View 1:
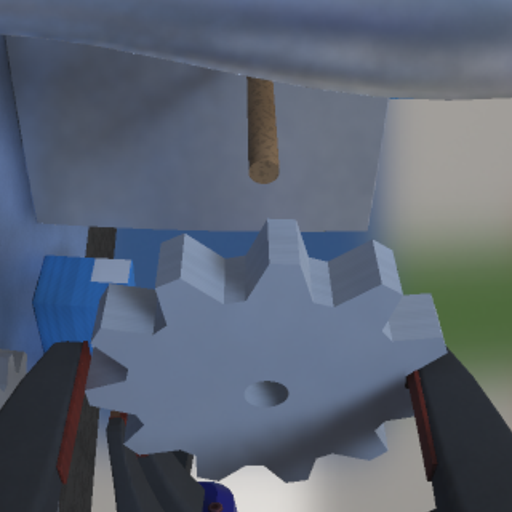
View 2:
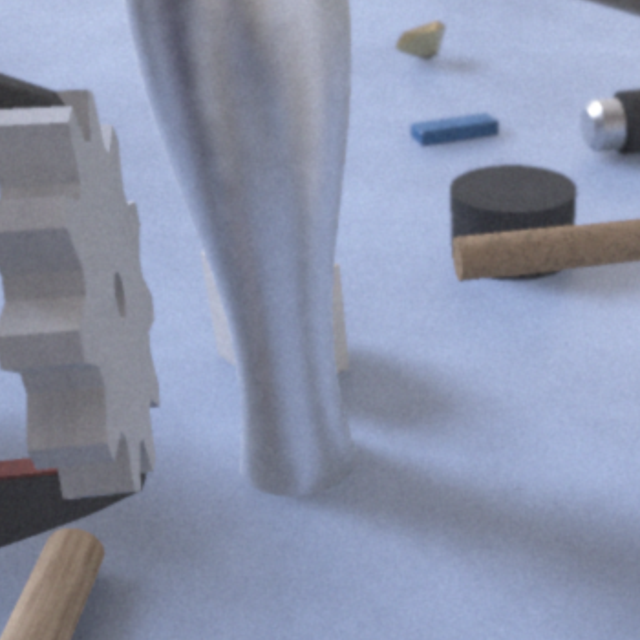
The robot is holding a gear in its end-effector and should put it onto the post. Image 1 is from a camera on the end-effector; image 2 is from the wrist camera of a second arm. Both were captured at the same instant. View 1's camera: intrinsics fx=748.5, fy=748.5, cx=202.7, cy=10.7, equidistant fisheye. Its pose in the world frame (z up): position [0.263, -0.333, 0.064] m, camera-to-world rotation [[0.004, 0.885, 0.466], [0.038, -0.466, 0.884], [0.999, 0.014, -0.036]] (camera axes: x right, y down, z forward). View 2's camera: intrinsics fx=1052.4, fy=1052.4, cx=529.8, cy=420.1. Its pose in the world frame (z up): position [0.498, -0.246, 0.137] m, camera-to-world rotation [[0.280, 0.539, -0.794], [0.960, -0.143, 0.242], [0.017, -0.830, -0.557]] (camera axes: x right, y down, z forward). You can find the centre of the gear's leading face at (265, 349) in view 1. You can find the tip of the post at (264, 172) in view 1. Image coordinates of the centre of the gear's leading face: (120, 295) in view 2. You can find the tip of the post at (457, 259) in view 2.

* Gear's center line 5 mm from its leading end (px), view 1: (265, 373)
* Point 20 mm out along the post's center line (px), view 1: (266, 241)
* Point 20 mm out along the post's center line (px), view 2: (318, 274)
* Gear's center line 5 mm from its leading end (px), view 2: (81, 298)
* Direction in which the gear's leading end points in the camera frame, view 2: [0.98, -0.10, 0.18]
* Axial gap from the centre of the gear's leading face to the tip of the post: 47 mm
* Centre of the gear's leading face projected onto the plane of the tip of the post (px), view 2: (453, 259)
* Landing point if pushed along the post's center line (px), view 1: (259, 163)

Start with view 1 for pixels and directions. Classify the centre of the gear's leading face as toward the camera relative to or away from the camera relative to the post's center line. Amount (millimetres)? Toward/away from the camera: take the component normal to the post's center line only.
Toward, 3 mm

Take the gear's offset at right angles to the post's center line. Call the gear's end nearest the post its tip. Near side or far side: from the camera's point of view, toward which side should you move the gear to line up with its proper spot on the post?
Far side

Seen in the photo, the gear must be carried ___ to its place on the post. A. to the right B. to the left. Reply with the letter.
A

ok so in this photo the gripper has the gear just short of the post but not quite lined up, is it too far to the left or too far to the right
too far to the left

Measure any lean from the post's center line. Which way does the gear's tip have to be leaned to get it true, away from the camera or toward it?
Toward

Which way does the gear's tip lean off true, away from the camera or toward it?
Away

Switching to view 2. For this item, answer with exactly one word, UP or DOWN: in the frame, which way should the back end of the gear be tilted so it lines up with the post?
DOWN

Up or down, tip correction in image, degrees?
Up 1.7°

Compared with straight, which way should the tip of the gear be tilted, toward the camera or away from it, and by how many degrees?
Away from the camera, 4.2°

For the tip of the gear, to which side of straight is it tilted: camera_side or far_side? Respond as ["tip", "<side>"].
["tip", "camera_side"]
